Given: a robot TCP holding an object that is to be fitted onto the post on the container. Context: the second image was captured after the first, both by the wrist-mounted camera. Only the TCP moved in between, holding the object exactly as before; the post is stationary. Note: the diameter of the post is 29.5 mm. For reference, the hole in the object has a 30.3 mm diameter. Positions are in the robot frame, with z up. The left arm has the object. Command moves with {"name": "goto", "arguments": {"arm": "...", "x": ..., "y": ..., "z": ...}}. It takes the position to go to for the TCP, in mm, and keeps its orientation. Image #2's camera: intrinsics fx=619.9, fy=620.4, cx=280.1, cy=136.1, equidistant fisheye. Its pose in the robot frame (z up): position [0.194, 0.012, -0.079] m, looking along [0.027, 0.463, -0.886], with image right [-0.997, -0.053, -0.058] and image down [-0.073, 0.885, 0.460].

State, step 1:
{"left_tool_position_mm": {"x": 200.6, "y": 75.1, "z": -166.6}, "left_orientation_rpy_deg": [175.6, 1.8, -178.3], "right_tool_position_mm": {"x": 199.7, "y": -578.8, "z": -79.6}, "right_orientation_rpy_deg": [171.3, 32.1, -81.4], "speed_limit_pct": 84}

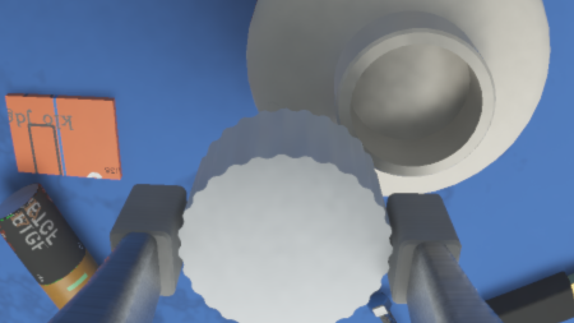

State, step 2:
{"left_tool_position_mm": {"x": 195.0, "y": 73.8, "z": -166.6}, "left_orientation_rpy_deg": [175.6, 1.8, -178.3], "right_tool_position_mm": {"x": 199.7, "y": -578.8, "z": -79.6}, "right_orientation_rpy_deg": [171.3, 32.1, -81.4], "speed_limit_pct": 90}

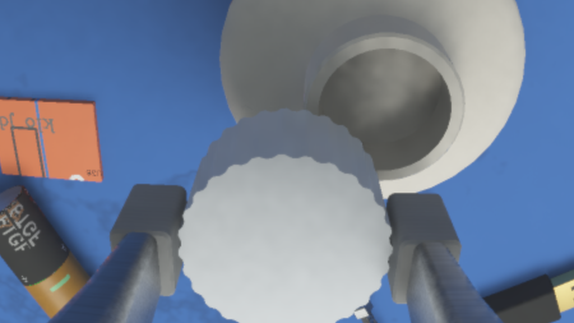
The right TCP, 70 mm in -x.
{"name": "goto", "arguments": {"arm": "right", "x": 129.7, "y": -578.8, "z": -79.6}}

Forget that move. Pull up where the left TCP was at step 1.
{"x": 200.6, "y": 75.1, "z": -166.6}
